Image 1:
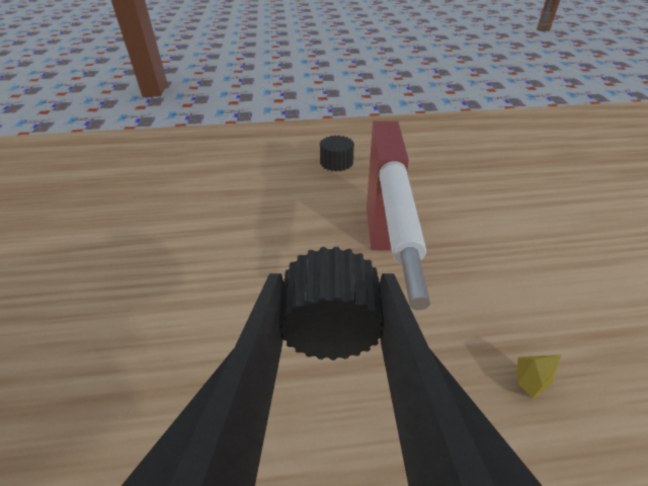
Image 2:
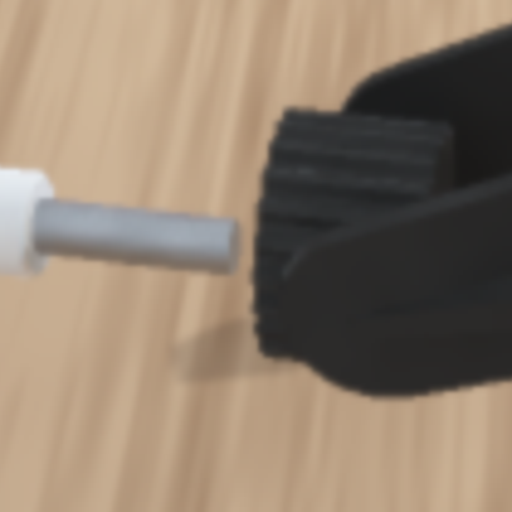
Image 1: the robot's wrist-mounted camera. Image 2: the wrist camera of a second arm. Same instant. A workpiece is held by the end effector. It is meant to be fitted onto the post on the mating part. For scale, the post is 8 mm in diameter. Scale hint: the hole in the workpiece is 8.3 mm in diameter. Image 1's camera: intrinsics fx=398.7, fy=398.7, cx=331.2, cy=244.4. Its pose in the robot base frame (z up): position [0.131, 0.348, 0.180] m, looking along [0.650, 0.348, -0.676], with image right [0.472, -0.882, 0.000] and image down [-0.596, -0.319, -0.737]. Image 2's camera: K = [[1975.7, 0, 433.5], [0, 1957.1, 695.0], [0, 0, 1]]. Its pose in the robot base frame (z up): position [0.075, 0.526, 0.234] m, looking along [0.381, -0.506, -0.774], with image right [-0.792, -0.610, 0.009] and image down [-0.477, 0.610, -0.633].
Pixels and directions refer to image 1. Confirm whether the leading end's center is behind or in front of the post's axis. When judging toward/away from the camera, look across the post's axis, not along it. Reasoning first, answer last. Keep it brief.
Image 1: leading end at (331, 280), post at (419, 303)
Image 2: leading end at (279, 234), post at (234, 247)
Let g be the gap along the axis, d the offset away from image 1's camera, and s the offset to the right in image 1
s ≈ -28.9 mm
In image 1 it looks -11.4 mm out along the axis: 0.79 g + 0.61 d + 0.07 s = -11.4
In image 2 it looks -2.1 mm across the axis (down is positive): 0.67 d - 0.74 s = -2.1
Solving: g = 15.2 mm, d = -35.1 mm
Answer: In front

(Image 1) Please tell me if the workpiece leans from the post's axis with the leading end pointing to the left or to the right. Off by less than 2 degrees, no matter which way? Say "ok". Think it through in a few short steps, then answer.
Leading end at (331, 280)
10 mm back along its center line: (331, 306)
If it were straight, that would be at (331, 306)
The difference has a component of 0.0 px to the left
At about 3.45 px/mm, that's 0.0 / 3.45 = 0.0 mm
Its tail end leans asin(0.0 / 10) = 0° that way
Answer: ok

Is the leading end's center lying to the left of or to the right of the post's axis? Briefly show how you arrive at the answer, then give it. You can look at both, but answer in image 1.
Leading end at (331, 280), post at (419, 303)
Gap along the axis ≈ 15.4 mm
Pushed straight on, it lands at (331, 246)
Its miss has a component of 80.7 px to the left
Scale that way ≈ 2.79 px/mm
Offset = 80.7 / 2.79 = 28.9 mm
Answer: Left
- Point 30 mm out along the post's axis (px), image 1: (434, 375)
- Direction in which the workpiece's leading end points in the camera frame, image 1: [0.00, -0.68, 0.73]
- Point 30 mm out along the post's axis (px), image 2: (446, 271)
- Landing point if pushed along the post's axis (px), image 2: (151, 220)
